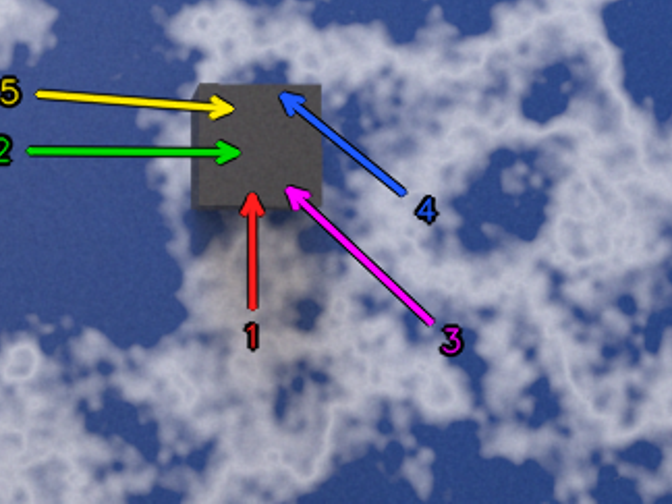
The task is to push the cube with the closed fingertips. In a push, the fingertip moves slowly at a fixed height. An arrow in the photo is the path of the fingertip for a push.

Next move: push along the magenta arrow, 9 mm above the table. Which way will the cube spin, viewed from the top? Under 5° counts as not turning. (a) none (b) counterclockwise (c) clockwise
a
